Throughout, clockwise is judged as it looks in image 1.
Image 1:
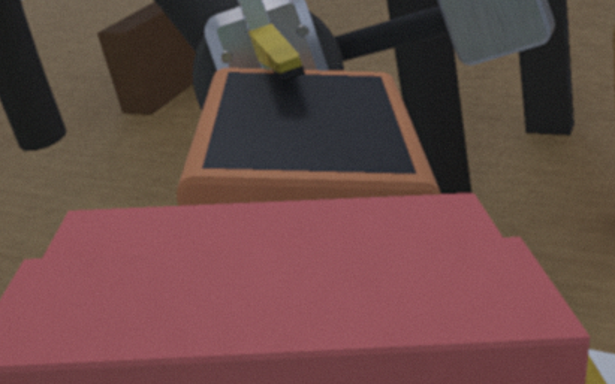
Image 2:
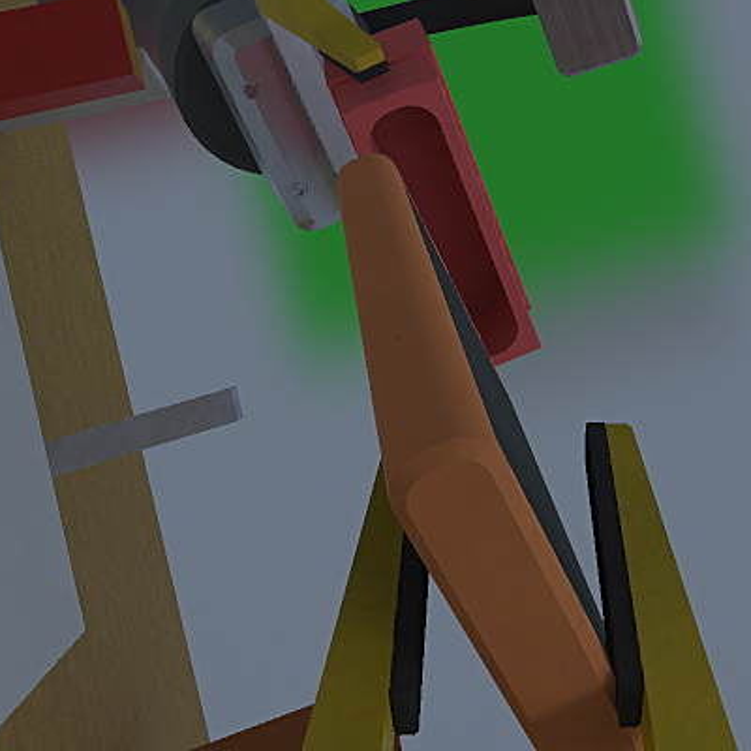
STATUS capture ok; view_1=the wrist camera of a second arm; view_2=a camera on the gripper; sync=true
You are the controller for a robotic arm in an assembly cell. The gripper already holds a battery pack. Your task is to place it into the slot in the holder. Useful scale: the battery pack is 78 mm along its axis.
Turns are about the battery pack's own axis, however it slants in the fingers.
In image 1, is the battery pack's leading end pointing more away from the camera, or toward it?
Toward

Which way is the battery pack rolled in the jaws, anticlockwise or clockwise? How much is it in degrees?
Clockwise, 21°
